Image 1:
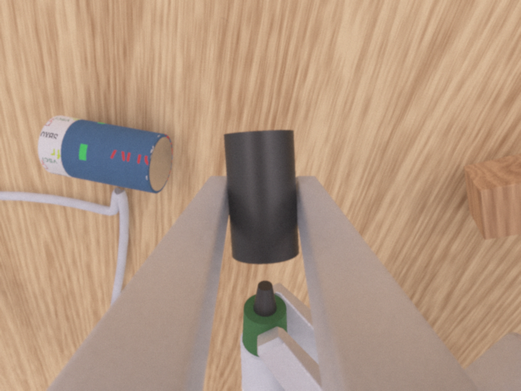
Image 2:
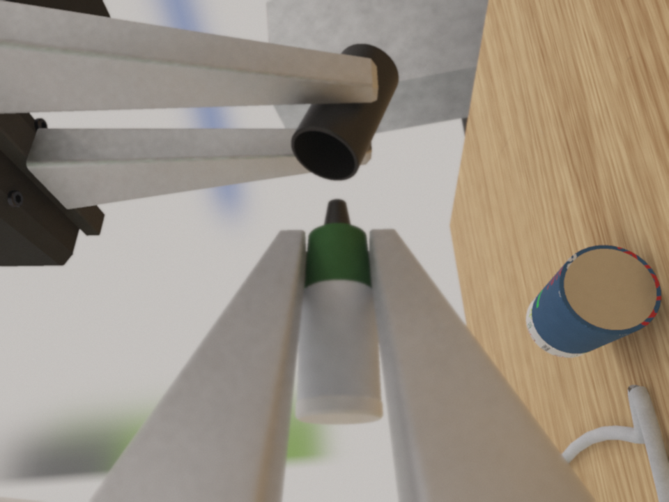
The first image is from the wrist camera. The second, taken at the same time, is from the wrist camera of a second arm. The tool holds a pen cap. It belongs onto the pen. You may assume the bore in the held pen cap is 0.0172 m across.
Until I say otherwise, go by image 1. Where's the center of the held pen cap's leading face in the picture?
(265, 254)
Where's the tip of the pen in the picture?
(265, 285)
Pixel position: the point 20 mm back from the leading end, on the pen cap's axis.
(261, 185)
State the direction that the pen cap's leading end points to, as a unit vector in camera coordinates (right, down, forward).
[0.06, 0.99, 0.13]
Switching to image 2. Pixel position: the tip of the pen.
(337, 203)
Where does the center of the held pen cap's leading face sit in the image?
(324, 156)
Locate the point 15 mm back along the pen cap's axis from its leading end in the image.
(344, 117)
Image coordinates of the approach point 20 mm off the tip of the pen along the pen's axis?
(336, 140)
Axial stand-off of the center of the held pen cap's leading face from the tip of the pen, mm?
15 mm
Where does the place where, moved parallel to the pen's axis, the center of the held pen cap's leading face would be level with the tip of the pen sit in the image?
(323, 203)
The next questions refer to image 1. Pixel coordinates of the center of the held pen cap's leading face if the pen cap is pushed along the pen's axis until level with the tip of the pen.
(265, 292)
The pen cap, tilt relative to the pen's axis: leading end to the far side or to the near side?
Near side
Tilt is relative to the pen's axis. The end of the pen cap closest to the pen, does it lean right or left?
It leans right.
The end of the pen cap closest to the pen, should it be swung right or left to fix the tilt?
It should be swung left.
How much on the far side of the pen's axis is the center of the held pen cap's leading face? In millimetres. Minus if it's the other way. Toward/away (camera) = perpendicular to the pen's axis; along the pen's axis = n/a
-3
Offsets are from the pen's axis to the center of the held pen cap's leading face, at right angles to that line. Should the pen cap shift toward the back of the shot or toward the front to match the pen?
Toward the back
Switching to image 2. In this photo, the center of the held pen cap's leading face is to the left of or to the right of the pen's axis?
Left
